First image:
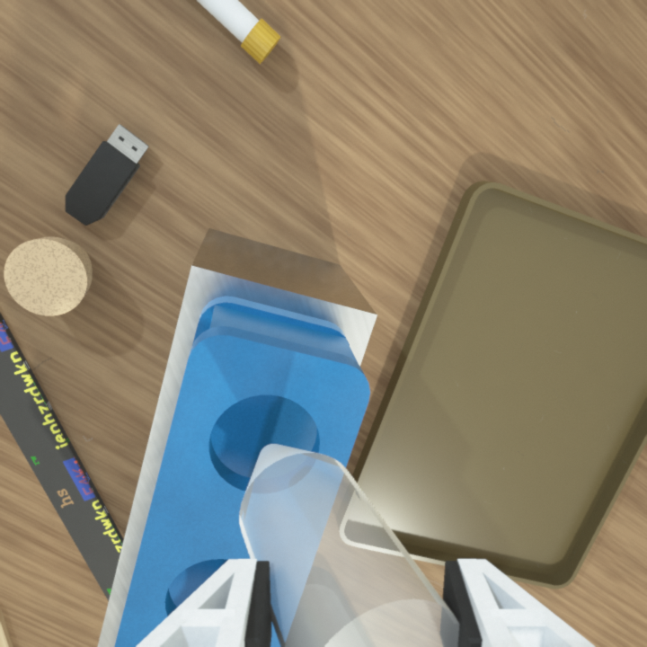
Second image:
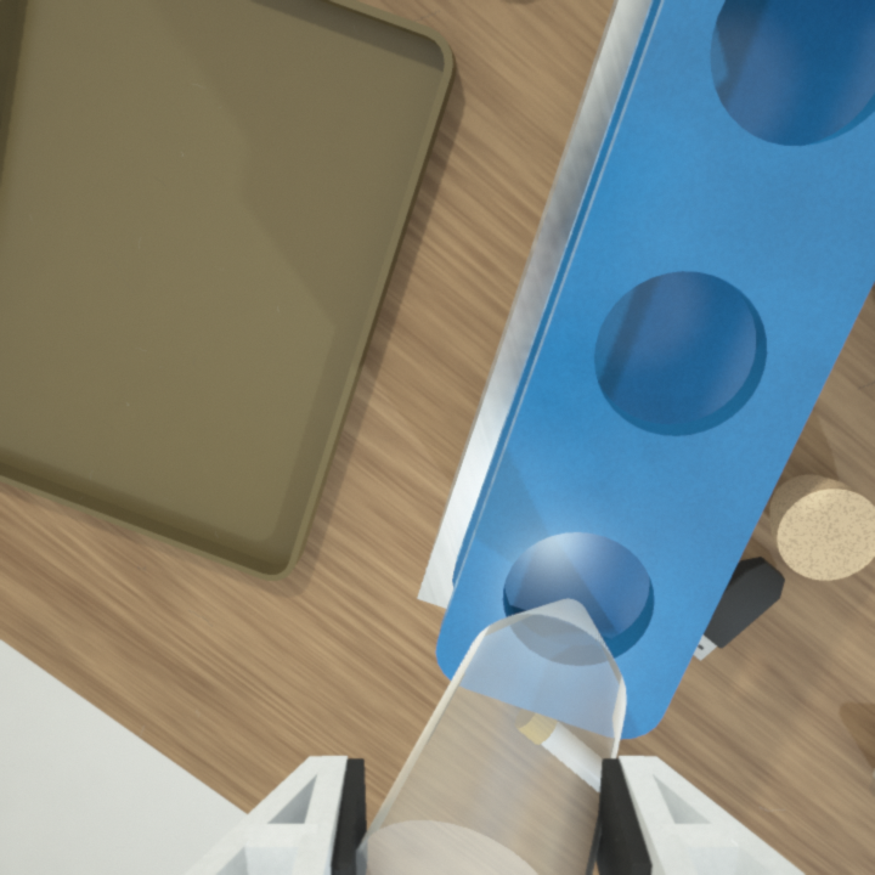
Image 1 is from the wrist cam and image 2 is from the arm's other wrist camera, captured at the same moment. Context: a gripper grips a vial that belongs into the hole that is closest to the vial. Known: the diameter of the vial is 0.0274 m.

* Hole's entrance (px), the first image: (265, 445)
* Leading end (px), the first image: (271, 455)
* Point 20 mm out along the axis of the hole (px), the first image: (267, 486)
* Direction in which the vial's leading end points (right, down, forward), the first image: [-0.33, -0.27, 0.90]
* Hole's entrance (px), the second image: (577, 600)
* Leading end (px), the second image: (570, 614)
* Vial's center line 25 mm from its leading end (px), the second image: (542, 688)
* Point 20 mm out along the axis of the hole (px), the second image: (582, 657)
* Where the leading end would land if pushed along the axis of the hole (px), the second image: (569, 600)
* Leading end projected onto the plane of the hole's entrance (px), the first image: (271, 445)
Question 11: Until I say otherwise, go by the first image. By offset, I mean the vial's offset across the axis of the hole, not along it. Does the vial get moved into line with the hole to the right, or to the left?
left
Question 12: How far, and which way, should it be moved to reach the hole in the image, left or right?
1.7 mm left
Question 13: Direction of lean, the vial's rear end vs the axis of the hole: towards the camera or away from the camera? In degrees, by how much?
0 degrees
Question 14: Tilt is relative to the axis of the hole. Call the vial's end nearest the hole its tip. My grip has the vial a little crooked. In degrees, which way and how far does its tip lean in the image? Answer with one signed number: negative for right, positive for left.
12°
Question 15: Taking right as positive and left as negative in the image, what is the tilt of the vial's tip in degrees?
-12°
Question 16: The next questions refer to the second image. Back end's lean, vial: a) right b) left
b
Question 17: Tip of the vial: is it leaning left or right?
Right.
